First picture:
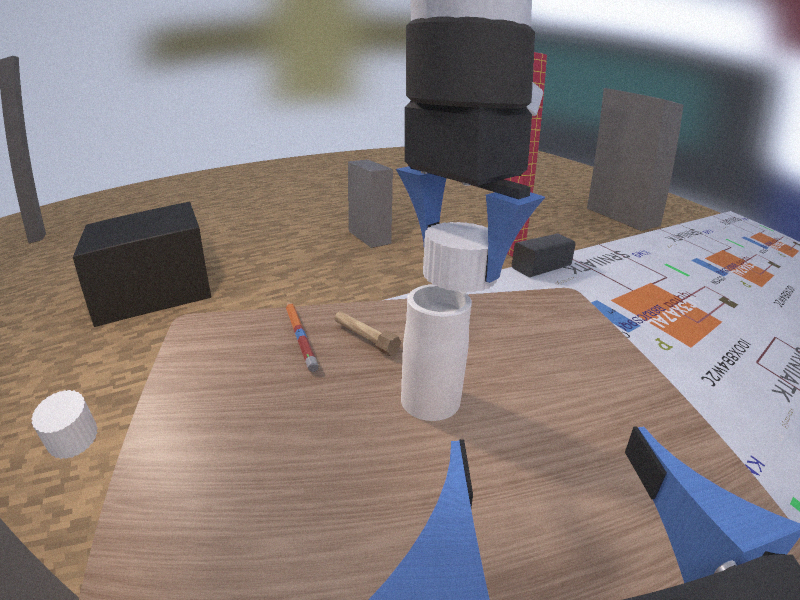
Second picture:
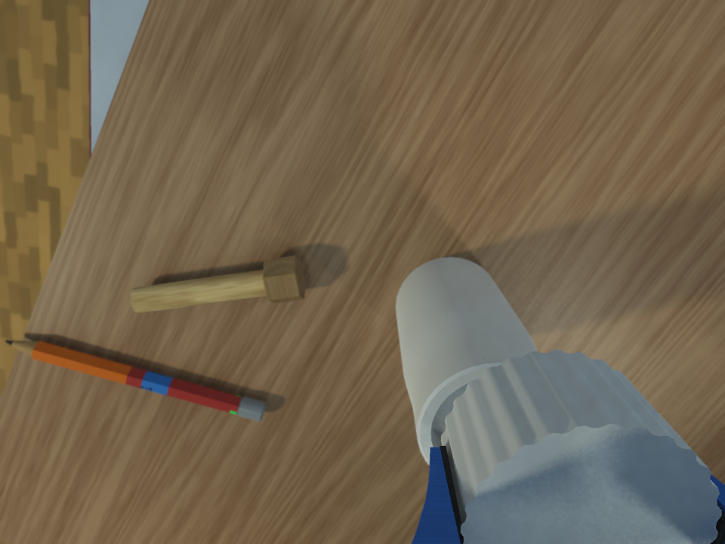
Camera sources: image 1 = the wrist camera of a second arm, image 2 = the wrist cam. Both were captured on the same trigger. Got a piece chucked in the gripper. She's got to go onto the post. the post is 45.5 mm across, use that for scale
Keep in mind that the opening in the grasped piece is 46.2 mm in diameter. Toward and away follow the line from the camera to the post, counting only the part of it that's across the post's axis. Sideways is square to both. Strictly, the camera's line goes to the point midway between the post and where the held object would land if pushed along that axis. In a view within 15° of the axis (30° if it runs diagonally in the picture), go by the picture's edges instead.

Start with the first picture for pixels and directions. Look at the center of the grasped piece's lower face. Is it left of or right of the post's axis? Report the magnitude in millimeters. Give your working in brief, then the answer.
Leading end at (460, 274), post at (439, 298)
Gap along the axis ≈ 18.3 mm
Pushed straight on, it lands at (457, 297)
Its miss has a component of 18.1 px right
Scale that way ≈ 1.41 px/mm
Offset = 18.1 / 1.41 = 12.8 mm
=> 12.8 mm right
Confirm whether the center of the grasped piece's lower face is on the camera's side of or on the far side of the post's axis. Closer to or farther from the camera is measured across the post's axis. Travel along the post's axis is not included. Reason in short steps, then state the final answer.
The first picture: leading end at (460, 274), post at (439, 298)
The second picture: leading end at (542, 440), post at (493, 431)
Let g be the gap along the axis, d the offset away from the first picture's camera, and s the offset to the right in the first picture
s ≈ 12.8 mm
In the first picture it looks 17.6 mm out along the axis: 0.88 g + 0.48 d - 0.01 s = 17.6
In the second picture it looks 5.4 mm out along the axis: 0.62 g - 0.74 d - 0.27 s = 5.4
Solving: g = 18.3 mm, d = 3.4 mm
=> far side
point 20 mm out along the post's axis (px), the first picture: (441, 272)
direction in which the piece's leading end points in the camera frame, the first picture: [-0.03, 0.87, 0.49]
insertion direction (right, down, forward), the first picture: [-0.03, 0.87, 0.49]
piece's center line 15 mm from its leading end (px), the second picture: (563, 482)
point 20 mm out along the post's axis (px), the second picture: (511, 479)
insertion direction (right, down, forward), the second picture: [0.01, -0.34, 0.94]
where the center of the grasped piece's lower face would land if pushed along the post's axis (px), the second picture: (522, 399)
